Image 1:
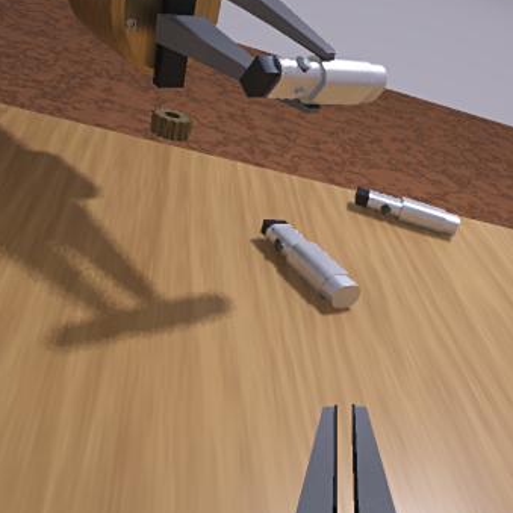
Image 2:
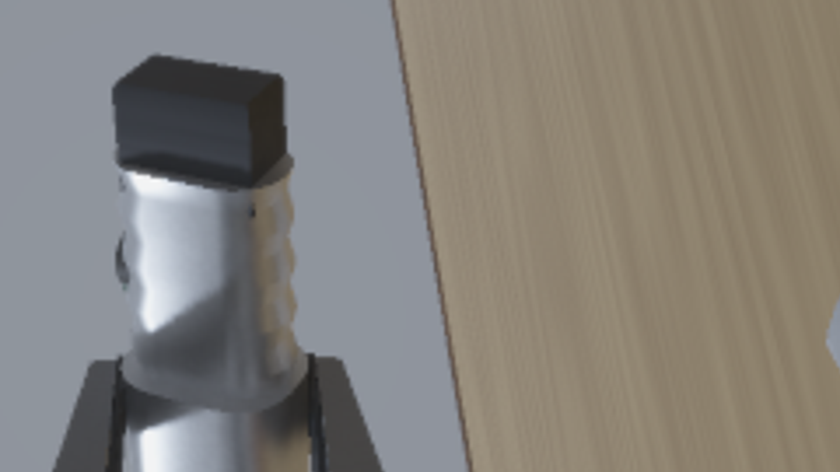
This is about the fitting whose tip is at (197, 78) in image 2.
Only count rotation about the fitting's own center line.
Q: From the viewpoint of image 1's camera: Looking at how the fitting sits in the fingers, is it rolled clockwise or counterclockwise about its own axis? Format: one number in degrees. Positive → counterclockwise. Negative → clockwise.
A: -28
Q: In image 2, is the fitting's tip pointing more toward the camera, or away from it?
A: Toward
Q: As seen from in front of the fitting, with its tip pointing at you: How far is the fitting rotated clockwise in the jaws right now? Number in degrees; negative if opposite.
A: 28
